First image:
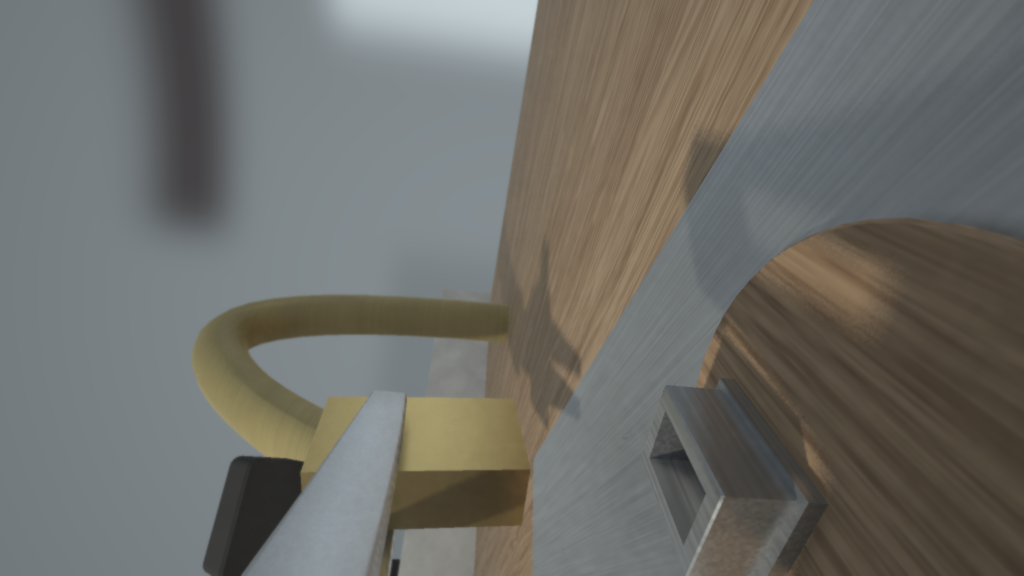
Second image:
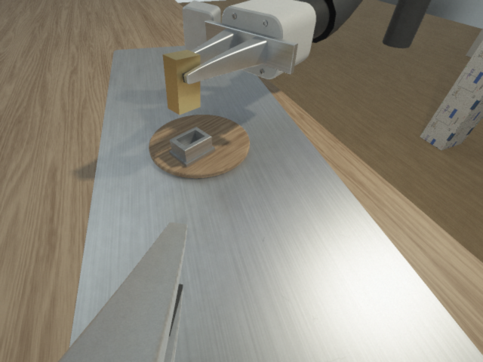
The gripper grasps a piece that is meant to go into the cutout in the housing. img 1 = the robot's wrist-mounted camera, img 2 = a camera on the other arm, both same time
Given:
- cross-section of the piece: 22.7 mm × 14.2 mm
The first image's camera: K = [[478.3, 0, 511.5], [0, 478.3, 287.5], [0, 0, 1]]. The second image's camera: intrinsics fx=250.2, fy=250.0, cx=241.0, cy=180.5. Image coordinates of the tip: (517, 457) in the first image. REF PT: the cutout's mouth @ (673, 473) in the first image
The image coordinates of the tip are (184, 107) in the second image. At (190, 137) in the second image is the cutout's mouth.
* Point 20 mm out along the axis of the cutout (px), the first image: (582, 466)
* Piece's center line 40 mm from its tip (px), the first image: (322, 458)
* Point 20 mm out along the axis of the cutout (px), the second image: (188, 119)
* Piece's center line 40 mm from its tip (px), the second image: (181, 56)
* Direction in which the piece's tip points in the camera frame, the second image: [-0.11, 0.74, 0.67]
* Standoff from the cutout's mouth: 33 mm
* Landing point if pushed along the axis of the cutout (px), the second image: (189, 140)
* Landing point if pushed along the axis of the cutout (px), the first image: (665, 468)
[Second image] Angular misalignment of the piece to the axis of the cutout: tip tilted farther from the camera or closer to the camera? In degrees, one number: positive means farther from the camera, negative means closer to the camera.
-2
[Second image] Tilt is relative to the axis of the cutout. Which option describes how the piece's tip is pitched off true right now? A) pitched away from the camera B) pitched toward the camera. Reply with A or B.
B
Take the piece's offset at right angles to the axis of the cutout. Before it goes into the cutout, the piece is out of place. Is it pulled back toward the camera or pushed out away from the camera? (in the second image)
Pulled back
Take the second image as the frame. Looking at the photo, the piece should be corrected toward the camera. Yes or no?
No
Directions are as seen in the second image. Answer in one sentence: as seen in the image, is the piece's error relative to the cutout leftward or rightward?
Its error is leftward.
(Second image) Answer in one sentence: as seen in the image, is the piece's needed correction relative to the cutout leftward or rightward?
Its needed correction is rightward.
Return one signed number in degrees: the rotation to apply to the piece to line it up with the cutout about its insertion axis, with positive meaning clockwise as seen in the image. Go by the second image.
4
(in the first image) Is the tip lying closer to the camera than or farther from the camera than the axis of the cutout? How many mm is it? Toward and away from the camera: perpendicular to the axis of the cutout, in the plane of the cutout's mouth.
Farther, 4 mm
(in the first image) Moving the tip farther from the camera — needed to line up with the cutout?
No
